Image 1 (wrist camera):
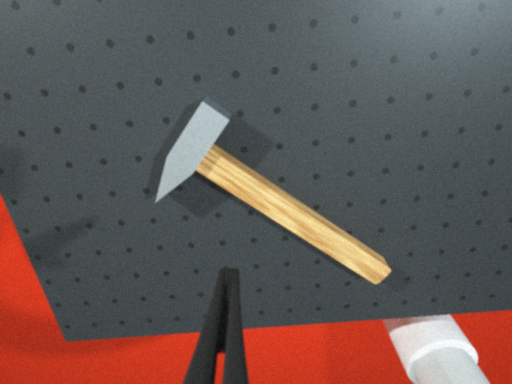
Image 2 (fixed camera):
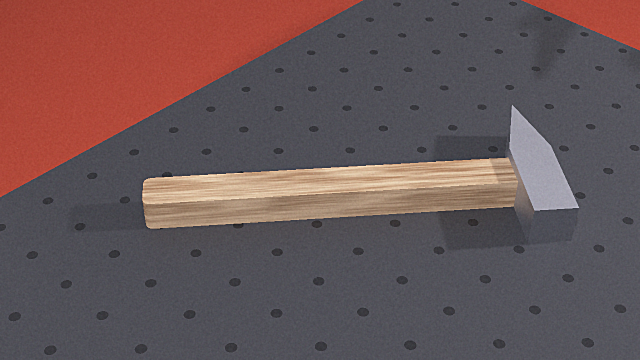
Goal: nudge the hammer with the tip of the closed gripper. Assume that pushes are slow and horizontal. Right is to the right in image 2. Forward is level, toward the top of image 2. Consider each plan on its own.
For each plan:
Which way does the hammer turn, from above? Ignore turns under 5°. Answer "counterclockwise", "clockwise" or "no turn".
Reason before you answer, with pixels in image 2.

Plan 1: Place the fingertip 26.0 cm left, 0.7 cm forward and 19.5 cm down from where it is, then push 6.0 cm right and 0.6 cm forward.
Center of mass: (508, 181)
Path: (74, 207) to (171, 201)
Looking along the push, its line passes 0.1 cm left of the center of mass.
That leaves almost no lever to turn it.
Answer: no turn

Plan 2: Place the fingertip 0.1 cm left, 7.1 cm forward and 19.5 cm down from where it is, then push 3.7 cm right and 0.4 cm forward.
Center of mass: (508, 181)
Path: (474, 146) to (528, 143)
Looking along the push, its line passes 3.9 cm left of the center of mass.
Pushing on the left turns it clockwise.
Answer: clockwise

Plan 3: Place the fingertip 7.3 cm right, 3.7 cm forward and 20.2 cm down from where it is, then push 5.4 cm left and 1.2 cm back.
Center of mass: (508, 181)
Path: (592, 186) to (512, 198)
Looking along the push, its line passes 0.9 cm left of the center of mass.
Pushing on the left turns it clockwise.
Answer: clockwise
